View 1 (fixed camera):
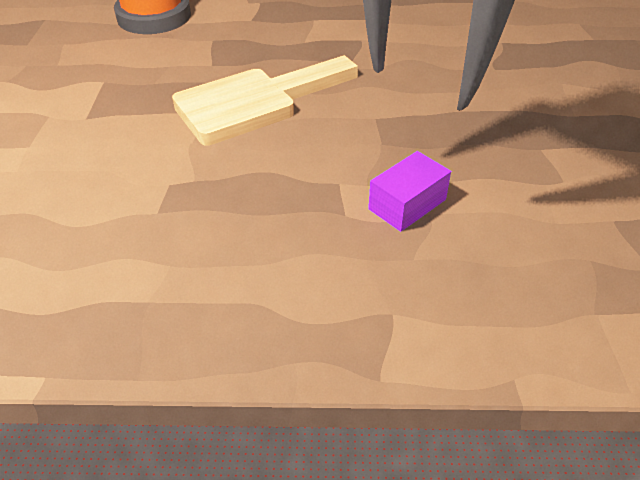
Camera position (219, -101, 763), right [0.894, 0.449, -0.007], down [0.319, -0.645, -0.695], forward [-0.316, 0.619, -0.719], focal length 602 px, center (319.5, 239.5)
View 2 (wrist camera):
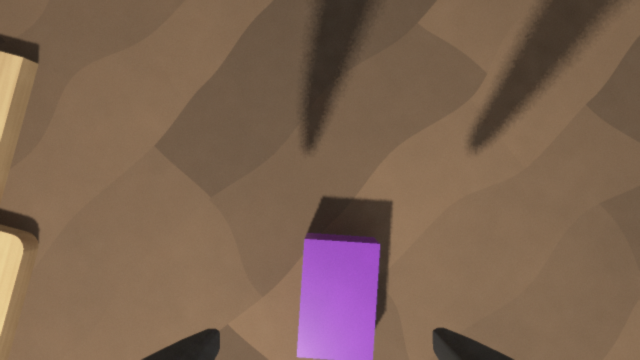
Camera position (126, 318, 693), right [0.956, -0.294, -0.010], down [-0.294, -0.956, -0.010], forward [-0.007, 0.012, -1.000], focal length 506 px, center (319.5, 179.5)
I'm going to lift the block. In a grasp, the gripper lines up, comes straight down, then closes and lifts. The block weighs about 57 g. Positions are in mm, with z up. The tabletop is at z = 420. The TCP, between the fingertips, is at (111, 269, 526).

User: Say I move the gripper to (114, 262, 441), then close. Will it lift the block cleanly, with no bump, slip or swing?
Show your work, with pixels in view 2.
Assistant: Open fingertips: (265, 298) and (406, 297)
Their height above the table: 21 mm
Way in: clear.
The fingers overlap it by 10 mm from their tips.
Width at the pads: 36 mm
Once gripped, the pads press on it head-on.
Weight: about 57 g
Center of mass: (337, 293), 1 mm horizontally from the middle of where it's gripped
The pads can hold that.
Answer: Yes
